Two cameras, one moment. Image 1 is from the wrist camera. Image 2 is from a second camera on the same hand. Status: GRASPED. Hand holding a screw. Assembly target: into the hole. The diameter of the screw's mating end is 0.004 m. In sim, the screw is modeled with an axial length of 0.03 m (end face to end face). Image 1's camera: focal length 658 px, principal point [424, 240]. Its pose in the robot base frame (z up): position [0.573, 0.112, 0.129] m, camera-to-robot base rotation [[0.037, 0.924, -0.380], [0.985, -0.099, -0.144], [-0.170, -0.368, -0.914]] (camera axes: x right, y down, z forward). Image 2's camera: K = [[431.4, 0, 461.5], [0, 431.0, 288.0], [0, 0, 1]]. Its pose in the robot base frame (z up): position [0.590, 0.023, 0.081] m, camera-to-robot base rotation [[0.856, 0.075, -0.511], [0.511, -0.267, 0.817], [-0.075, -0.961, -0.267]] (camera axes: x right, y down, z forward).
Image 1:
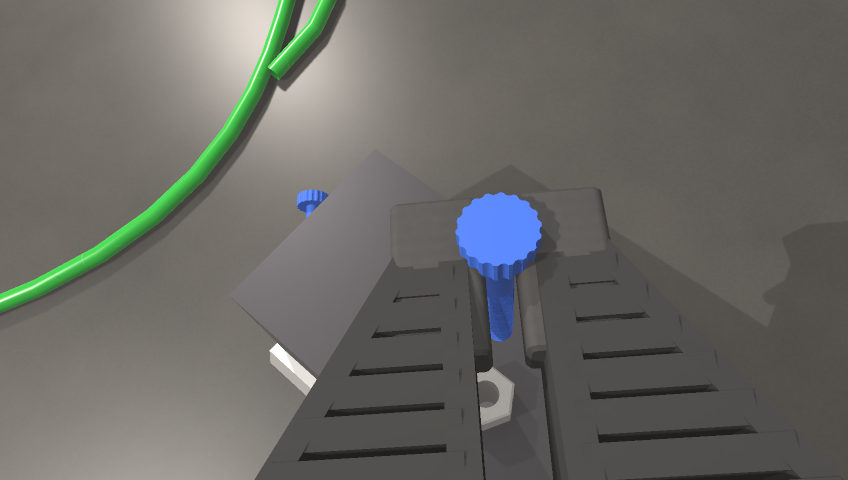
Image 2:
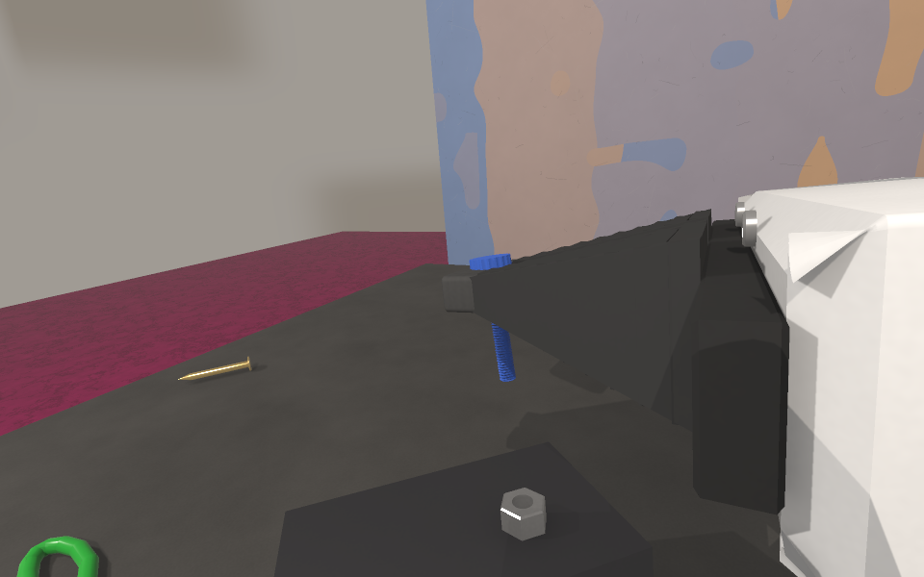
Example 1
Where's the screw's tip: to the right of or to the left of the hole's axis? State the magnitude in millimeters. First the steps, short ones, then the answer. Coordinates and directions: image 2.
Leading end at [507, 378], hole at [522, 501]
Gap along the axis ≈ 30.2 mm
Pushed straight in, it lands at [518, 491]
Its miss has a component of 3.6 px to the left
Scale that way ≈ 4.06 px/mm
Offset = 3.6 / 4.06 = 0.9 mm
Answer: left, 0.9 mm
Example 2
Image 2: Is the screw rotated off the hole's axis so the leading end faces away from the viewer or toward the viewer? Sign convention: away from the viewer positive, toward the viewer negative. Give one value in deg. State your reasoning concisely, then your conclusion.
If it were straight, the screw would be seen about 68° from end-on
It's seen about 70° from end-on
Its tail end leans 70 - 68 = 2° away from the viewer, so its leading end points toward the viewer
Answer: -2
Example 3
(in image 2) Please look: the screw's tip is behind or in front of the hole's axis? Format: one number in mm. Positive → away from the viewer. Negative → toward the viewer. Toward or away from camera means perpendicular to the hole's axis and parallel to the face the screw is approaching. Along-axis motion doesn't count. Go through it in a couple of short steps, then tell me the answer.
Image 2: leading end at [507, 378], hole at [522, 501]
Image 1: leading end at [499, 329], hole at [485, 394]
Let g be the gap along the axis, d the offset away from image 2's camera, and s the offset to the right in image 2
s ≈ -0.9 mm
In image 2 it looks 26.5 mm out along the axis: 0.8 g + 0.6 d = 26.5
In image 1 it looks 3.0 mm across the axis (right is positive): 0.9 d + 0.43 s = 3.0
Solving: g = 30.3 mm, d = 3.8 mm
Answer: +3.8
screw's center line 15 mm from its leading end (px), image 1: [499, 285]
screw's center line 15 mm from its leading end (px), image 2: [498, 318]
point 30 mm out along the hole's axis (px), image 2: [512, 385]
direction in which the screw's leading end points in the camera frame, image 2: [0.16, 0.98, 0.14]
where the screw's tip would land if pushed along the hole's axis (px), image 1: [500, 380]
